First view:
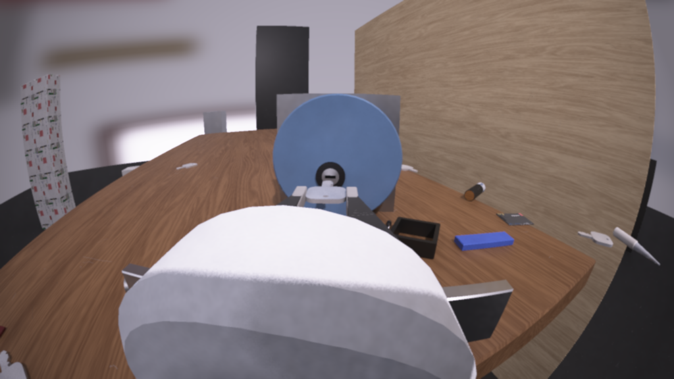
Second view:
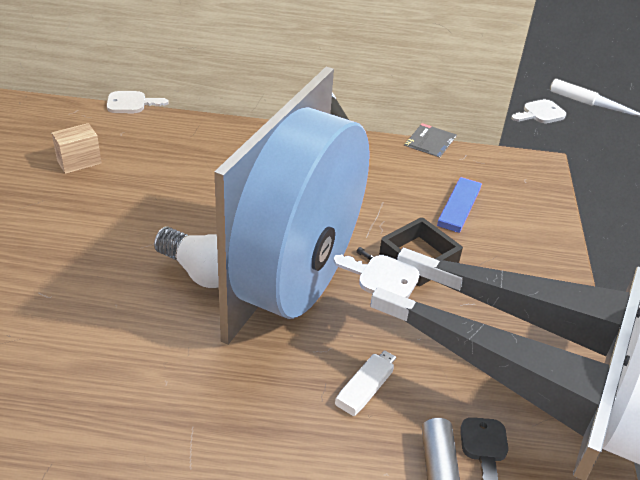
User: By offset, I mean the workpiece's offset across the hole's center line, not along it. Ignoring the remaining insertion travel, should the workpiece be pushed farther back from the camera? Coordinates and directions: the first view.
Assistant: No.
